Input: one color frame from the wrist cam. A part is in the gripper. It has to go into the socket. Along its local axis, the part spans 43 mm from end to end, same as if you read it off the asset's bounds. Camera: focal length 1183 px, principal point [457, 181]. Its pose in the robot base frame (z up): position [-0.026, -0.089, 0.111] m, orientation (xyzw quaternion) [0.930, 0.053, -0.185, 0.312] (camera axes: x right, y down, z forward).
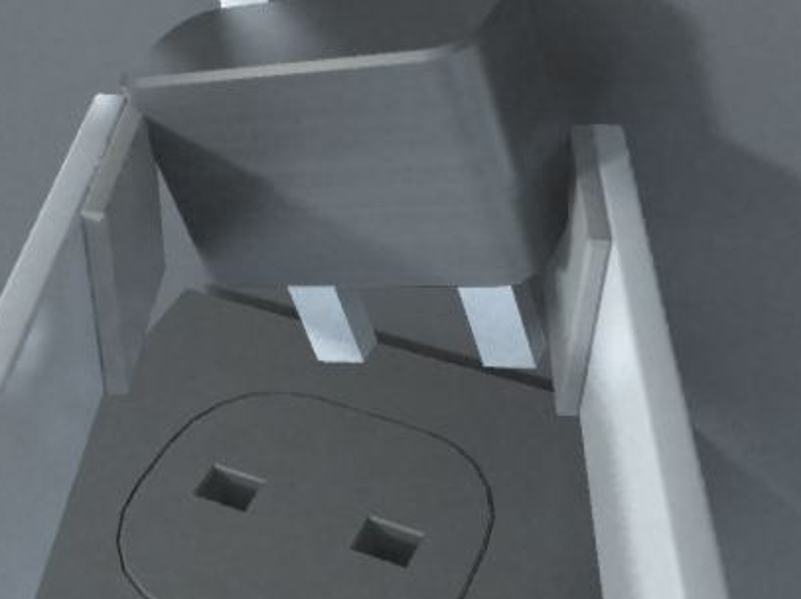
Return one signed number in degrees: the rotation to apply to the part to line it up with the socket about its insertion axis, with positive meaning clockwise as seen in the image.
2

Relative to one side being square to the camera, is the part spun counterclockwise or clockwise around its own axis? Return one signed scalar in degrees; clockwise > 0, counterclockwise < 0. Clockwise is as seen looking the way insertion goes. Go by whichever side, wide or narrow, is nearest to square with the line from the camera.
35

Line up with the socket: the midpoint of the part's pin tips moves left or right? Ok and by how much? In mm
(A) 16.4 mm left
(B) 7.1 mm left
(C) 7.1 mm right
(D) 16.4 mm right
A

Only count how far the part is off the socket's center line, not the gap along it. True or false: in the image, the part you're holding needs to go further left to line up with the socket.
True

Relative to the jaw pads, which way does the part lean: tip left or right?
right

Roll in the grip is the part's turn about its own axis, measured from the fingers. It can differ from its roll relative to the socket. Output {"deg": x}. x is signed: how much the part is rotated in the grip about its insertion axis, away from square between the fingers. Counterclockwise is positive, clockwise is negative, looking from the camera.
{"deg": -22}

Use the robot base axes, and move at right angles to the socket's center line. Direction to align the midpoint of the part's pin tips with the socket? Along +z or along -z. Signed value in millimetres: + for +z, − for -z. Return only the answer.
11.7

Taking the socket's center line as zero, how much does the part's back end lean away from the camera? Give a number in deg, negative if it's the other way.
10

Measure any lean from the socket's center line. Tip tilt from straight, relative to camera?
10° toward the camera.

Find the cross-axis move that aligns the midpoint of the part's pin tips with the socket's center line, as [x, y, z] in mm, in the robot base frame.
[-12.1, 0.0, 11.7]

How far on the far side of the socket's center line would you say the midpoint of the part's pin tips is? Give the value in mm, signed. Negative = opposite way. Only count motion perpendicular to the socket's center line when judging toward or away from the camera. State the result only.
4.1

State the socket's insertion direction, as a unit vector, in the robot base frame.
[0.00, -1.00, 0.00]

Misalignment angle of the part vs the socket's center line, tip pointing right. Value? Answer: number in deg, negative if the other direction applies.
13

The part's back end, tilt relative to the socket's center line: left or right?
left
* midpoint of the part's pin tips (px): [429, 356]
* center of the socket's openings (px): [307, 513]
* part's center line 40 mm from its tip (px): [320, 50]
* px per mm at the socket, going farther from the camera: 6.6
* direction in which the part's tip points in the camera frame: [0.27, 0.84, 0.47]
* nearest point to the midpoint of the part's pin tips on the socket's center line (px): [289, 397]
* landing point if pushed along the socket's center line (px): [434, 472]
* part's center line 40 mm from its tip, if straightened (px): [417, 62]
